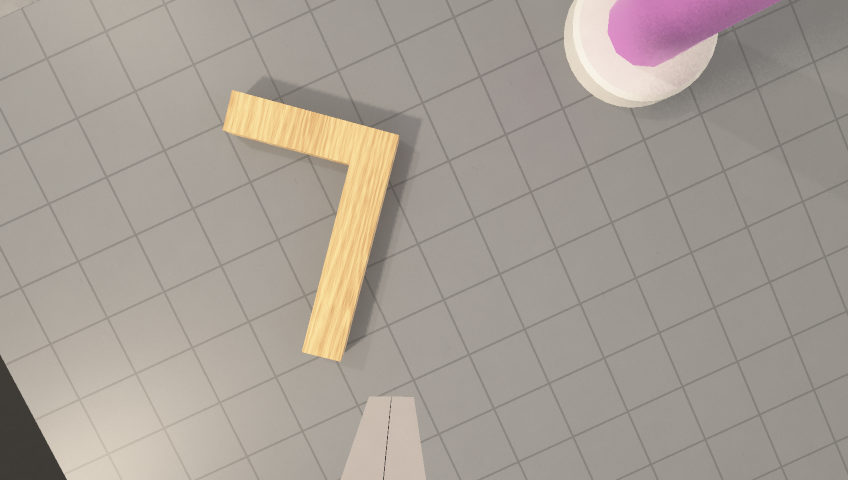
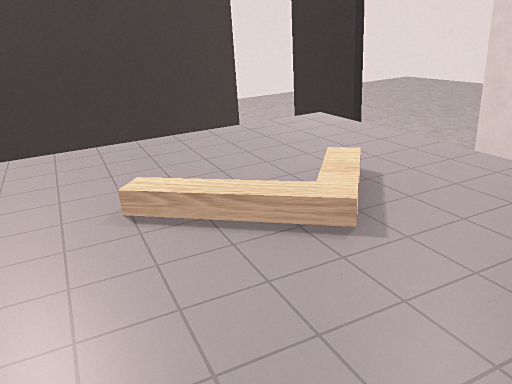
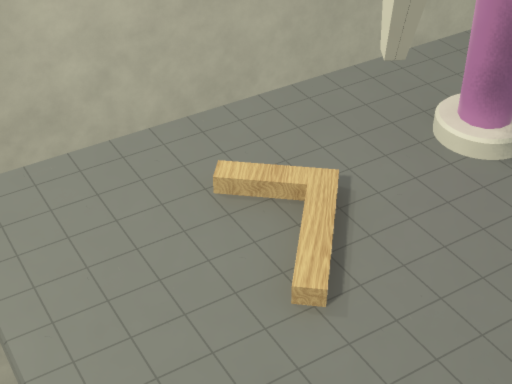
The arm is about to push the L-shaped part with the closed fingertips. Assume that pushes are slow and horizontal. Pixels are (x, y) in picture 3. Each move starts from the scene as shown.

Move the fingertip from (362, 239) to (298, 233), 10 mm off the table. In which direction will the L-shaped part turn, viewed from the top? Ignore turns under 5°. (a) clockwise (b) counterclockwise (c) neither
a

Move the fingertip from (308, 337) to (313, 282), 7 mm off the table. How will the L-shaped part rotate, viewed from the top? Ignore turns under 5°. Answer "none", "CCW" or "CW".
none

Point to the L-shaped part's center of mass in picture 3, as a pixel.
(296, 211)
